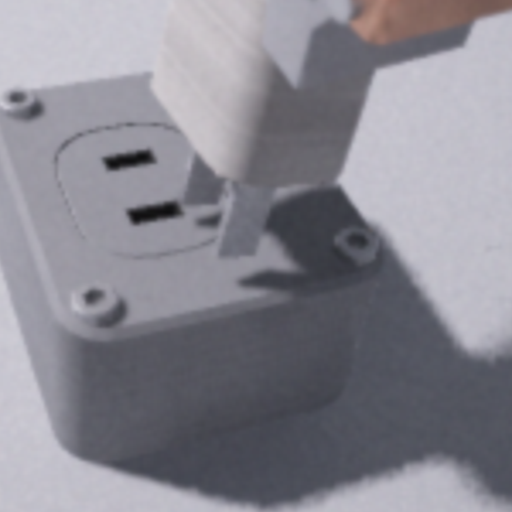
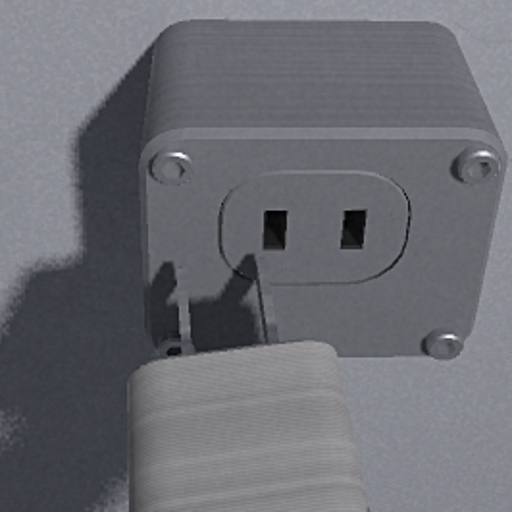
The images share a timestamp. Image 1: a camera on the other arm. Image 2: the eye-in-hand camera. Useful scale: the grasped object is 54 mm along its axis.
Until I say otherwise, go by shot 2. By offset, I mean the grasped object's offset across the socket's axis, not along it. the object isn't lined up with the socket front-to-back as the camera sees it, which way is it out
back, away from the camera

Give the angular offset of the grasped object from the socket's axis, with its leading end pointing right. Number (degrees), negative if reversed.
-5.1

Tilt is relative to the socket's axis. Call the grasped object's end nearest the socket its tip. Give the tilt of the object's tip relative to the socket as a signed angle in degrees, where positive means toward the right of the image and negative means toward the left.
-5.1°

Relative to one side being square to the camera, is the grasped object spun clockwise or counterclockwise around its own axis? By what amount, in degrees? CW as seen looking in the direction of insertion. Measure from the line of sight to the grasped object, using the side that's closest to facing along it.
clockwise, 2.9°

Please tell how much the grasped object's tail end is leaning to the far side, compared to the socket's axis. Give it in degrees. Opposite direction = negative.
11.2
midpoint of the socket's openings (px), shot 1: [142, 185]
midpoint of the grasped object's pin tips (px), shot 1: [214, 229]
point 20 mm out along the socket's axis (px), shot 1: [149, 81]
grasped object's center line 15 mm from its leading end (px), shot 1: [239, 141]
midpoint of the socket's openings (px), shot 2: [314, 230]
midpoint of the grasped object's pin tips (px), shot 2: [221, 272]
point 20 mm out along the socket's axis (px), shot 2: [328, 338]
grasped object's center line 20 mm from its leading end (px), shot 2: [235, 402]
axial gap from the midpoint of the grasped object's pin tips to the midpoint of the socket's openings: 0.0028 m
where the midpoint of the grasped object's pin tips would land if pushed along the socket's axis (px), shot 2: [221, 258]
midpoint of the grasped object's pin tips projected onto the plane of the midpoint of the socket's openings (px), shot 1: [213, 243]

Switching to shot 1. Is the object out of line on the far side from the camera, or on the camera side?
On the camera side, 11.2 mm.

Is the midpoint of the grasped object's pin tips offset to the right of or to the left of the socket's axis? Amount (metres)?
right, 0.0115 m

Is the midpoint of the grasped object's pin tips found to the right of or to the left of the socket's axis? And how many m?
right, 0.0115 m
